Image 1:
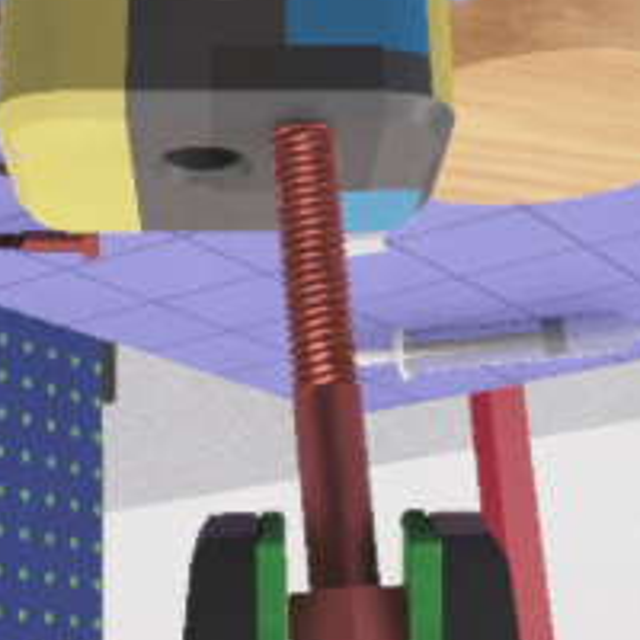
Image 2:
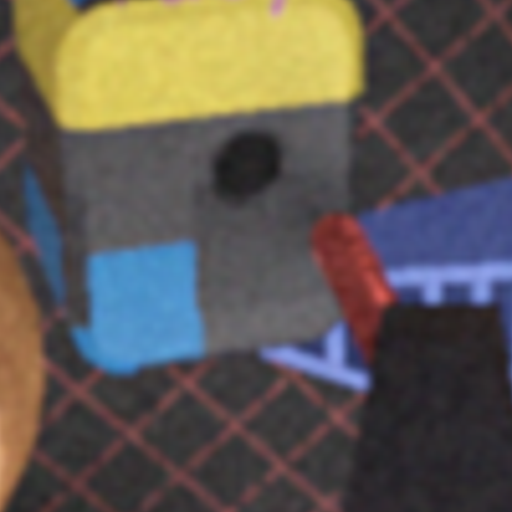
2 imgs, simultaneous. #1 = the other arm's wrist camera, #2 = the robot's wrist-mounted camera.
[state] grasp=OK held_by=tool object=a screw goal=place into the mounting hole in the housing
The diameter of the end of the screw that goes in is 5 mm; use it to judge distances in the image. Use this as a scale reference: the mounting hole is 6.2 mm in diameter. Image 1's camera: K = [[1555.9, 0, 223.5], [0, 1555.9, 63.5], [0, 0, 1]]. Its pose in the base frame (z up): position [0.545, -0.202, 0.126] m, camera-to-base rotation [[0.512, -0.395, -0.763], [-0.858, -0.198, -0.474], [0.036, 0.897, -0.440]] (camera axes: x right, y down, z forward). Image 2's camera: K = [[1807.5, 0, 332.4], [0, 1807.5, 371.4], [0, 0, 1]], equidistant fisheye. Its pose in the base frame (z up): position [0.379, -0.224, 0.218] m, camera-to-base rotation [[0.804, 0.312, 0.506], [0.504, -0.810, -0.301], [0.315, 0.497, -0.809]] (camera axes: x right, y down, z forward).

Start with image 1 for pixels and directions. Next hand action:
Swing the screw's rear end 4° left and 5° towards the camera, pivoting on its tip. Move the screw 8 mm left and 8 mm away from the camera. Then push it straight in.
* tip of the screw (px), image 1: [302, 131]
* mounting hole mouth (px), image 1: [202, 166]
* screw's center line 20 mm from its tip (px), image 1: [327, 404]
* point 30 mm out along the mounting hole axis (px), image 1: [199, 563]
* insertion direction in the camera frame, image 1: [0.00, -0.90, 0.44]
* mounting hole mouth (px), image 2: [252, 168]
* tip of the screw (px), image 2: [335, 236]
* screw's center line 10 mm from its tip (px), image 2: [363, 291]
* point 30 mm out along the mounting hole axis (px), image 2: [367, 319]
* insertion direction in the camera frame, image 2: [-0.32, -0.47, 0.83]
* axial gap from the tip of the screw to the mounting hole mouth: 0 mm
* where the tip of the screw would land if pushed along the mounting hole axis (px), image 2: [334, 234]
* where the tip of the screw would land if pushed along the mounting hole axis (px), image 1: [302, 126]
